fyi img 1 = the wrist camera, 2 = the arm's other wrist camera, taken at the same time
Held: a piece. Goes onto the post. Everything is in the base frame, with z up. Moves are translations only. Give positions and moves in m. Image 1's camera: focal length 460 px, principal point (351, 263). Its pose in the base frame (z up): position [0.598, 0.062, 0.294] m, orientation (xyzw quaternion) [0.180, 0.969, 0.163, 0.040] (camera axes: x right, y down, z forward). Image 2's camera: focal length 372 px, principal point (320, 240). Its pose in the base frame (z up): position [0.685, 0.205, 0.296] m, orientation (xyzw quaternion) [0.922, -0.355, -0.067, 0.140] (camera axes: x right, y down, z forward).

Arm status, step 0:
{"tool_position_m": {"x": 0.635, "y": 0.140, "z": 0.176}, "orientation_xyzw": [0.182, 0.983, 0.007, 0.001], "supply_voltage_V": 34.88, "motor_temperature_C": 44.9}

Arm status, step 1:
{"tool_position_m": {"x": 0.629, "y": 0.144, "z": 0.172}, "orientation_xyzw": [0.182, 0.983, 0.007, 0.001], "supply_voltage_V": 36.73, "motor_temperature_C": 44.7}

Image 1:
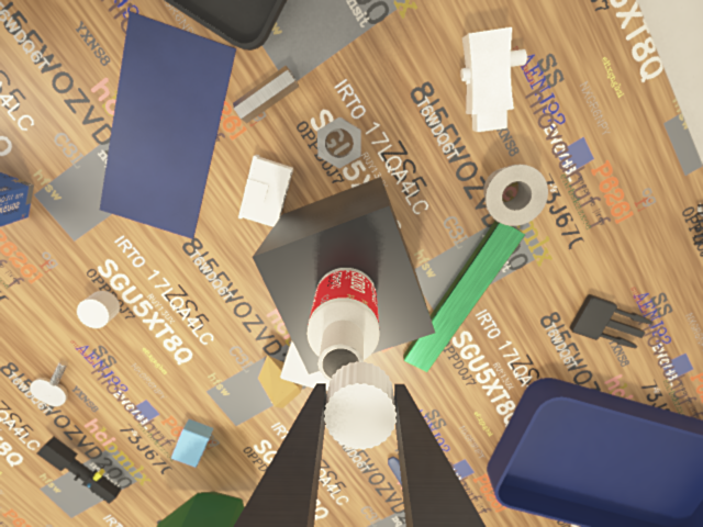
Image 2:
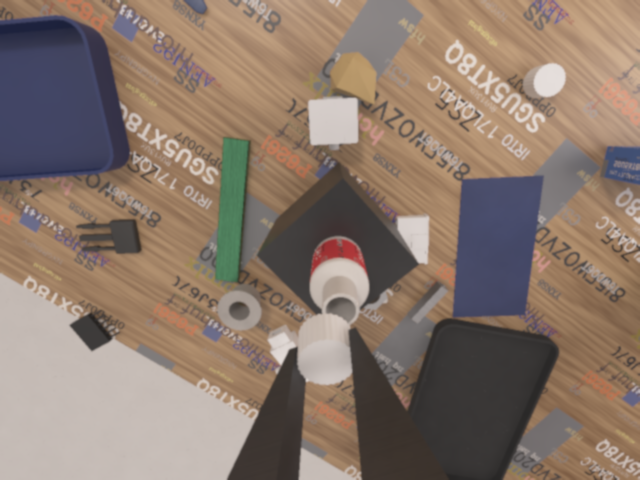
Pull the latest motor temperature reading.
44.7 C
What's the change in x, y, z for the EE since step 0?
{"x": -0.006, "y": 0.004, "z": -0.004}
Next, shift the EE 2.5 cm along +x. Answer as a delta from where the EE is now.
{"x": 0.025, "y": 0.000, "z": 0.000}
